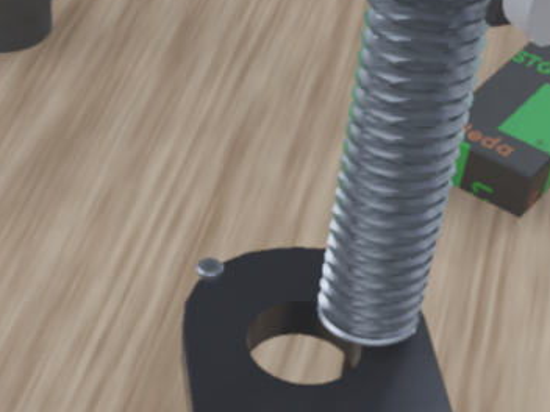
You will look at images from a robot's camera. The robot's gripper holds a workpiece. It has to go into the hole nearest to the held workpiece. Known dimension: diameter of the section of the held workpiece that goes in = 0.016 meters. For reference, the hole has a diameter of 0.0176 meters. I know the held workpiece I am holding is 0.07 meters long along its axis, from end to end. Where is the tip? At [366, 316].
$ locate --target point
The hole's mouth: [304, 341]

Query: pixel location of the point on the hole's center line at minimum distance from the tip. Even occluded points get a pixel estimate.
[305, 337]
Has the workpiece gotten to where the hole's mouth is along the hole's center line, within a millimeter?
yes
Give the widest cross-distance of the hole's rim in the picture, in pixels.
115
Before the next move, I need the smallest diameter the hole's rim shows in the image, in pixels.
82
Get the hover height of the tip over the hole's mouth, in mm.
1
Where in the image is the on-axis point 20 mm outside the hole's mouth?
[320, 238]
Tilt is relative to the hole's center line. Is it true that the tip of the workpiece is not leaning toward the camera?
No
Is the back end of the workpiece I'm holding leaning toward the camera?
No.
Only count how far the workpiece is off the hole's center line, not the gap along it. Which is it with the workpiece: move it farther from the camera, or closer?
Move it closer to the camera, 7 mm.
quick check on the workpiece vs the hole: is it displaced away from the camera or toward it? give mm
away from the camera, 7 mm
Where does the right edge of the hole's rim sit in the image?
[361, 350]
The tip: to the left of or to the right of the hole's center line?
right
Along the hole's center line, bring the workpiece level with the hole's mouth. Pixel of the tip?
[365, 321]
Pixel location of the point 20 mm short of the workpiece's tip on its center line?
[389, 203]
